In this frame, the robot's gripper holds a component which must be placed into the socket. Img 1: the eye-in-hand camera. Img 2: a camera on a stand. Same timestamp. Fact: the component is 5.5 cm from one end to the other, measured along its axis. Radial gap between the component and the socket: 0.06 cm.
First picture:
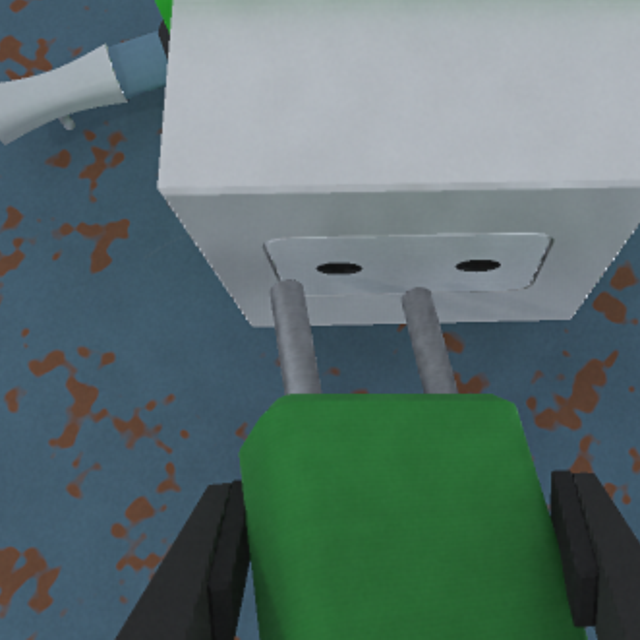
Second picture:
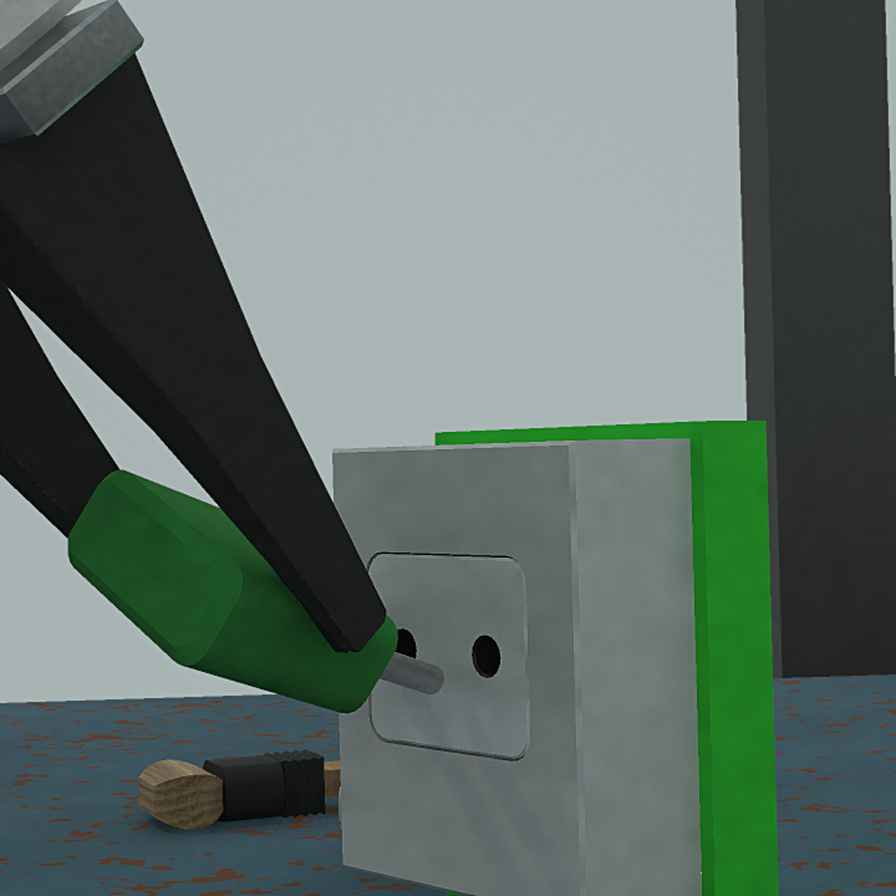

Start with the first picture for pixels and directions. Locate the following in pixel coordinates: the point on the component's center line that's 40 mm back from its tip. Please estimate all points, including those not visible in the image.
(417, 596)

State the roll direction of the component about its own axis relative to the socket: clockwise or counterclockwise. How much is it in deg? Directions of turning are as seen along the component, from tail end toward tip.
clockwise, 26°

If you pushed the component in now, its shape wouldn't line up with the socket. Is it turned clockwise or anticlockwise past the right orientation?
It's turned clockwise past it.

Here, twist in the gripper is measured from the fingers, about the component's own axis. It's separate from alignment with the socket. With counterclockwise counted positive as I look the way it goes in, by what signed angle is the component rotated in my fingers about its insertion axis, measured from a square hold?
-24°

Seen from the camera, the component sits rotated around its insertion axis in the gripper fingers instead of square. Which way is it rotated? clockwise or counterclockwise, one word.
clockwise

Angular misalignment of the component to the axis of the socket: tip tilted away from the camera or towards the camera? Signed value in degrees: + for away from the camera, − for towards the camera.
18

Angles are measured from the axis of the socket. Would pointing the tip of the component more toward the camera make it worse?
No

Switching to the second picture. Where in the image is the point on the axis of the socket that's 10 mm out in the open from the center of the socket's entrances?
(392, 658)

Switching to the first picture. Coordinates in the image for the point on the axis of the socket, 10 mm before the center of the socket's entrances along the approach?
(410, 340)

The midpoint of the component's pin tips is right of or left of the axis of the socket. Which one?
left

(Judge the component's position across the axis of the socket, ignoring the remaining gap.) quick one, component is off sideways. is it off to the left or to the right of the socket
to the left

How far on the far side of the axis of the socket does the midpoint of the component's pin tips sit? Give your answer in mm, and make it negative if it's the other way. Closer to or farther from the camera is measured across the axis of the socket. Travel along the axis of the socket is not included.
0

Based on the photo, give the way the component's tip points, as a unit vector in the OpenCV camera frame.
[-0.23, -0.75, 0.62]

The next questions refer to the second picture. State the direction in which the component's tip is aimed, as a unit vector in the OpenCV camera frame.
[0.59, 0.29, 0.76]

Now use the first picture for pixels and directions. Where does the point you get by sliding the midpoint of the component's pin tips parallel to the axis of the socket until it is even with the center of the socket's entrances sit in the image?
(353, 267)

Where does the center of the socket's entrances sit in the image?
(408, 267)

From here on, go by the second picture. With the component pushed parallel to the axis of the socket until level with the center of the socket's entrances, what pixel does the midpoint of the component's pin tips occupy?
(411, 647)

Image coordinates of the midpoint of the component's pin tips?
(395, 649)

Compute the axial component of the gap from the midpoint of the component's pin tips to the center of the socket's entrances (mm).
3 mm

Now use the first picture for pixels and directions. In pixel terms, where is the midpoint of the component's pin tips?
(352, 290)

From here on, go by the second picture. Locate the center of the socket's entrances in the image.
(443, 652)

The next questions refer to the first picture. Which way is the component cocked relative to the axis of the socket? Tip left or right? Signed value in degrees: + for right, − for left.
-11

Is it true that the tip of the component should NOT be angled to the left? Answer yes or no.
yes

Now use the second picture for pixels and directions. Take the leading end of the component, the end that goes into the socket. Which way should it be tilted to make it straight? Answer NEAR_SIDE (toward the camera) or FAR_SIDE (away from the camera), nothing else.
NEAR_SIDE

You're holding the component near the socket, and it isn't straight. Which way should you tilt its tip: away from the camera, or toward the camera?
toward
